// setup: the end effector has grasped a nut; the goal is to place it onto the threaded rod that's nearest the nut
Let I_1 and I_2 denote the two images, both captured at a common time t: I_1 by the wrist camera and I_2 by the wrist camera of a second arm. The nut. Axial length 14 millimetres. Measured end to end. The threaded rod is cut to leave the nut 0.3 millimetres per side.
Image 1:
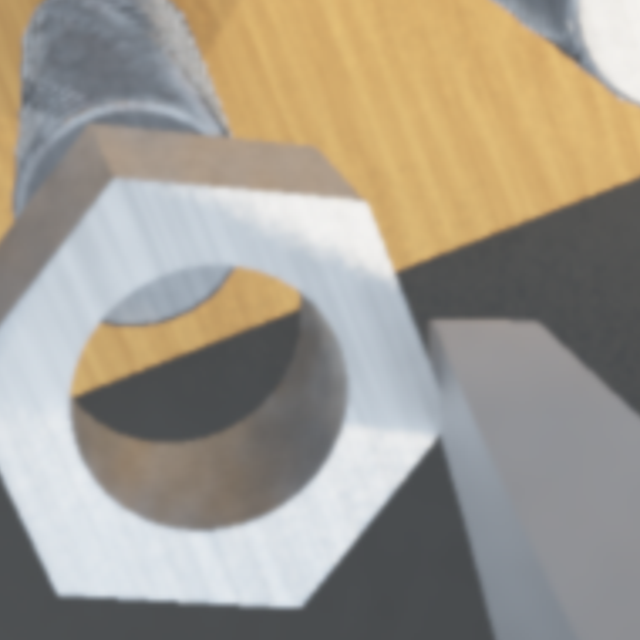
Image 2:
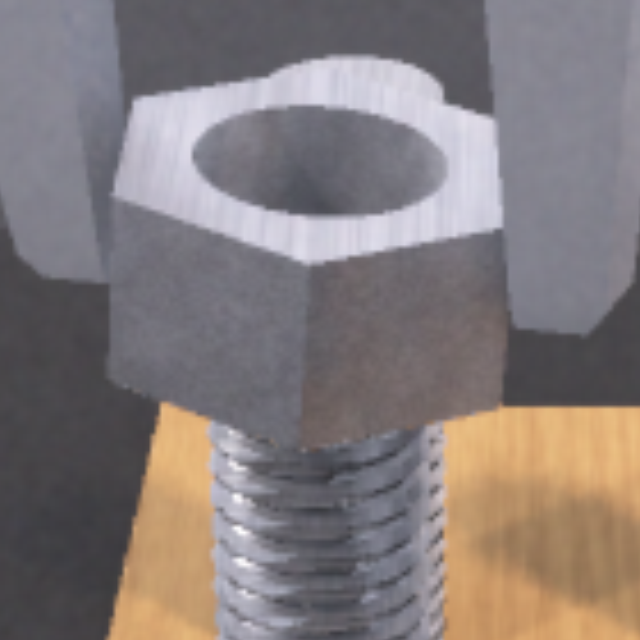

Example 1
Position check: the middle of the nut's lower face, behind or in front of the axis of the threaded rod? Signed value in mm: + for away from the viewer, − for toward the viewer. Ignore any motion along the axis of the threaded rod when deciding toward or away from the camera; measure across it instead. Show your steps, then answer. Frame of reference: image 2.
Image 2: leading end at (309, 343), threaded rod at (316, 321)
Image 1: leading end at (175, 323), threaded rod at (133, 217)
Let g be the gap along the axis, d the offset away from image 2's camera, and s the offset to the right in image 2
s ≈ -0.5 mm
In image 2 it looks -1.5 mm out along the axis: 0.9 g + 0.44 d = -1.5
In image 1 it looks 7.2 mm out along the axis: 0.28 g - 0.92 d - 0.28 s = 7.2
Solving: g = 1.8 mm, d = -7.1 mm
Final answer: -7.1
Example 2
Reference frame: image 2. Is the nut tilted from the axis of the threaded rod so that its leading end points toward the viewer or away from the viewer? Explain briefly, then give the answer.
Leading end at (309, 343)
10 mm back along its center line: (317, 209)
If it were straight, that would be at (305, 207)
The difference has a component of 2.5 px toward the viewer
At about 6.24 px/mm, that's 2.5 / 6.24 = 0.4 mm
Its tail end leans asin(0.4 / 10) = 2° that way, so its leading end points away from the viewer
Final answer: Away
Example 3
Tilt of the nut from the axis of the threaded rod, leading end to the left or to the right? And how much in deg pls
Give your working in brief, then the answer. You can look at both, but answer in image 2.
Leading end at (309, 343)
10 mm back along its center line: (317, 209)
If it were straight, that would be at (305, 207)
The difference has a component of 11.7 px to the right
At about 15.26 px/mm, that's 11.7 / 15.26 = 0.8 mm
Its tail end leans asin(0.8 / 10) = 5° that way, so its leading end points to the left
Final answer: 5° left
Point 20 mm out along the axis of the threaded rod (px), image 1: (149, 318)
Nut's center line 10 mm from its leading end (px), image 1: (200, 378)
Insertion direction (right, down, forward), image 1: [-0.07, -0.24, 0.97]
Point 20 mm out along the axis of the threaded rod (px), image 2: (309, 49)
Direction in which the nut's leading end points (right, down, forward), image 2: [-0.06, 0.84, 0.54]
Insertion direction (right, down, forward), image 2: [0.02, 0.86, 0.51]
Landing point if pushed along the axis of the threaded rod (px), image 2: (309, 368)
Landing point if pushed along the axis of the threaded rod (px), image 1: (173, 314)
